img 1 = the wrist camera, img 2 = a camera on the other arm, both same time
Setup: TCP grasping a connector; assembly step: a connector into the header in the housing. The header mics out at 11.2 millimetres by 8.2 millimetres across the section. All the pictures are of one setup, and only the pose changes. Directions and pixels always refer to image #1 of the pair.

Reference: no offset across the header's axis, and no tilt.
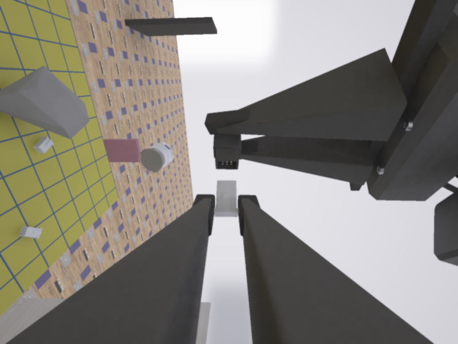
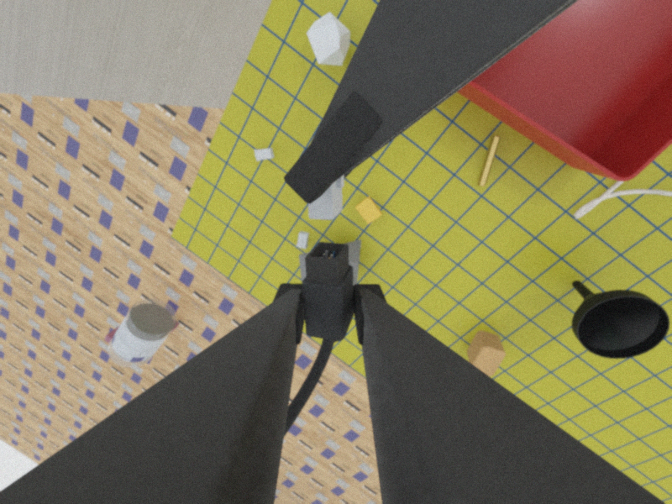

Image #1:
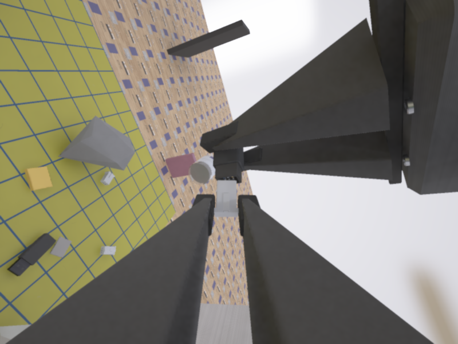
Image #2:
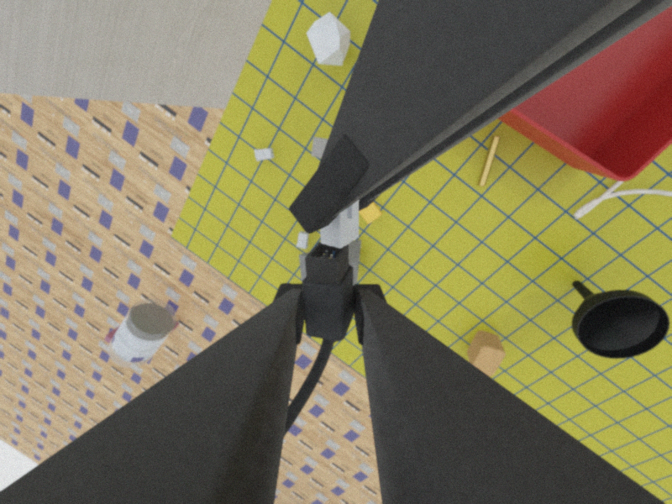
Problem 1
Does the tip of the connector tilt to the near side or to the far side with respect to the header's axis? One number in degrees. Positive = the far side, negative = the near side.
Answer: 0.0
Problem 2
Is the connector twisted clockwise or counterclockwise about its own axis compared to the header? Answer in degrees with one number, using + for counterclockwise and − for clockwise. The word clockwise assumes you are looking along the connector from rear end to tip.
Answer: -18.4
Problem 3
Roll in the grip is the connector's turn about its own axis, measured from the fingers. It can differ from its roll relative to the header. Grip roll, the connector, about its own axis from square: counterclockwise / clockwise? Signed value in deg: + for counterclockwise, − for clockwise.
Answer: 0.0
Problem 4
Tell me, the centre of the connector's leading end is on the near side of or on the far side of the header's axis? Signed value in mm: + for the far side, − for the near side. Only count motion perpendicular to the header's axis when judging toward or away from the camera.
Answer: -4.1
